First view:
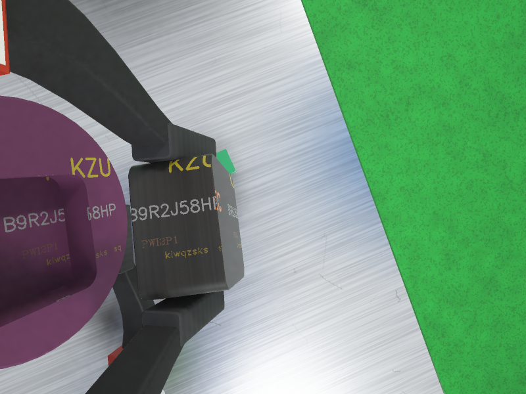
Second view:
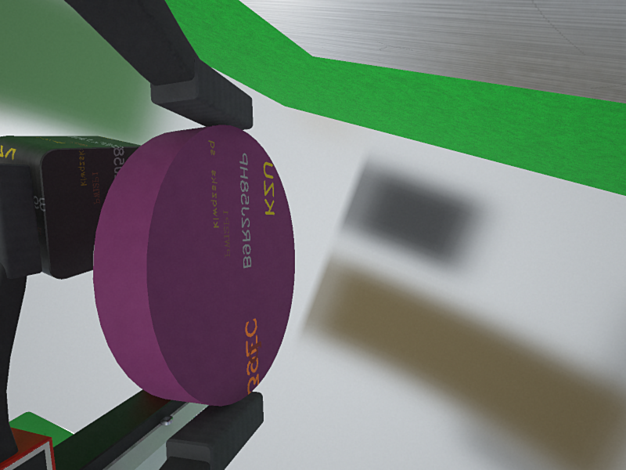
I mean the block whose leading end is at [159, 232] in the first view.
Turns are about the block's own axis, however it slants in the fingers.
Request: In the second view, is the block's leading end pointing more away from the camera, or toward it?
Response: Toward
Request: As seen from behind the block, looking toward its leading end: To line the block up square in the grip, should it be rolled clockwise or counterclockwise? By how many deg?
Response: Counterclockwise, 8.0°
